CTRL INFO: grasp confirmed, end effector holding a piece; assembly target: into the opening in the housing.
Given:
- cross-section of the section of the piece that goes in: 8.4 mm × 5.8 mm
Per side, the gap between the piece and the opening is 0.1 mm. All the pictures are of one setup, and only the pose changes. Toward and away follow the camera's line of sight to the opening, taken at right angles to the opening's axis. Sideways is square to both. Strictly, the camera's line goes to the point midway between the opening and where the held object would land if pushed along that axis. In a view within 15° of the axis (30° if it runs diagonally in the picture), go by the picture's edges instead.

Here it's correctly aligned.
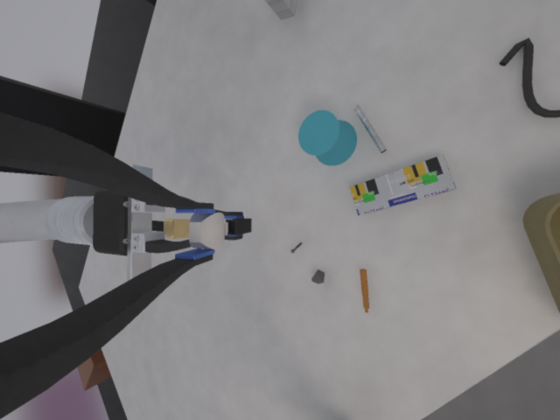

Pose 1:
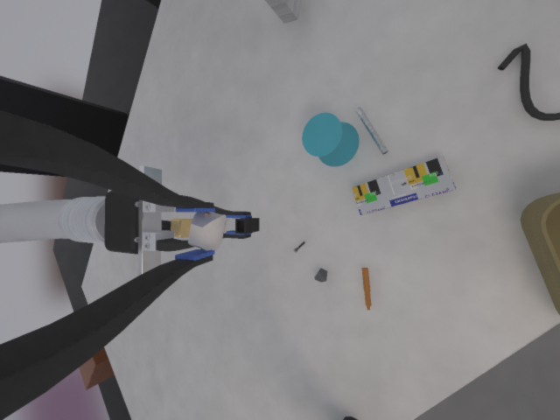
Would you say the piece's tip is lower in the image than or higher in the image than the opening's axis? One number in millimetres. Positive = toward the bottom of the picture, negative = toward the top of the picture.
-2.6
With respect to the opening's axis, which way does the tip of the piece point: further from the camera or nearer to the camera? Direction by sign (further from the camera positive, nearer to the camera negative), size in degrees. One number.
-1
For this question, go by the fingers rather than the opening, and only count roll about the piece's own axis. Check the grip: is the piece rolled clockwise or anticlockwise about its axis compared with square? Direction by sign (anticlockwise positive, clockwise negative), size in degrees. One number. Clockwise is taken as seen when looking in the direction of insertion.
-15
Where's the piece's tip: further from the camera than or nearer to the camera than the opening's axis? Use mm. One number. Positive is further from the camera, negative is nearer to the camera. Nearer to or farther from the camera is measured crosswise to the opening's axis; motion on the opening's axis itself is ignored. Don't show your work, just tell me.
3.0
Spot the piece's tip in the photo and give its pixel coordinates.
[224, 224]
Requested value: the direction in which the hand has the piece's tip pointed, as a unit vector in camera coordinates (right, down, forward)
[0.27, -0.12, 0.96]

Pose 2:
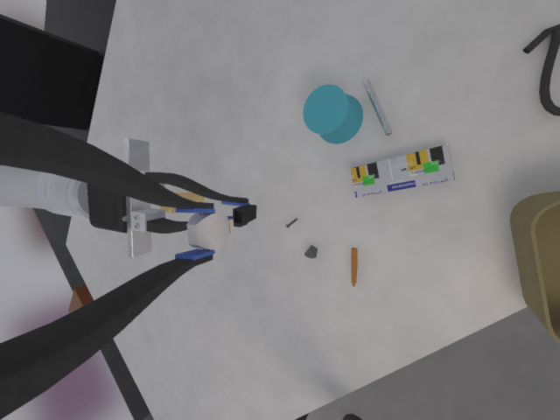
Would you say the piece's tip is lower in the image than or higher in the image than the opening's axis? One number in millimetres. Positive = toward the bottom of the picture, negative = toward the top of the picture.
2.9
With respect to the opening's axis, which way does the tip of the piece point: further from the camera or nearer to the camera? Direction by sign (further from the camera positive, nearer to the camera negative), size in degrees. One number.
-14
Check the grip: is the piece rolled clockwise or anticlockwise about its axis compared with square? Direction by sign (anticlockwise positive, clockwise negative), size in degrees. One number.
0
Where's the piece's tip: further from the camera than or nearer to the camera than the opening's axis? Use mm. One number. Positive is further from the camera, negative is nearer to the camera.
2.1
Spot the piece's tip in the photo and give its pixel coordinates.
[230, 225]
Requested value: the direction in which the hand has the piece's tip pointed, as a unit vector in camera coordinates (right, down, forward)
[0.48, -0.11, 0.87]

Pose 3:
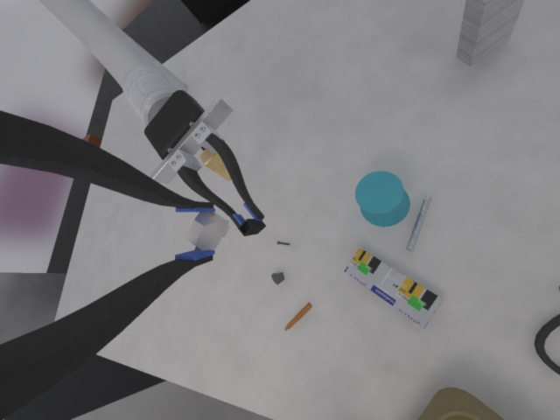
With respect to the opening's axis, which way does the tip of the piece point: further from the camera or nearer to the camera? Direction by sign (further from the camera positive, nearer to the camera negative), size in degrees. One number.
0
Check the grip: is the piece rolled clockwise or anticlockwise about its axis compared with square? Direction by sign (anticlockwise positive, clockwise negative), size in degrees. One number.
-28
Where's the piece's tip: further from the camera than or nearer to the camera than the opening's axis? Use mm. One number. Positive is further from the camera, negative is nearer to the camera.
2.1
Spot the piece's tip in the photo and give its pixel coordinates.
[224, 229]
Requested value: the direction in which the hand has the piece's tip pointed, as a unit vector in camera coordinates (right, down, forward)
[0.29, 0.04, 0.96]

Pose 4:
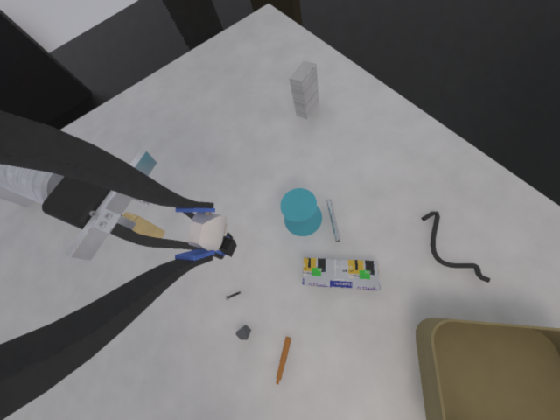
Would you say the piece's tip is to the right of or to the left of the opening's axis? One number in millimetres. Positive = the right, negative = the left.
1.7
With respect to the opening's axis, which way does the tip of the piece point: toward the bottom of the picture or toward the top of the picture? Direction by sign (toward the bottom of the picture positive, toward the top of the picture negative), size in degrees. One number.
-17
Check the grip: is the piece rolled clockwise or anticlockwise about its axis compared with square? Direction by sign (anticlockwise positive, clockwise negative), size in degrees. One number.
-12
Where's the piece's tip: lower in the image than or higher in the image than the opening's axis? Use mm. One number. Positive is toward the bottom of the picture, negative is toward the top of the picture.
-5.8
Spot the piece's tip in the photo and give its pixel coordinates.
[224, 228]
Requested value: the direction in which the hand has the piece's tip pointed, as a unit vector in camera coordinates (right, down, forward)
[0.27, 0.01, 0.96]
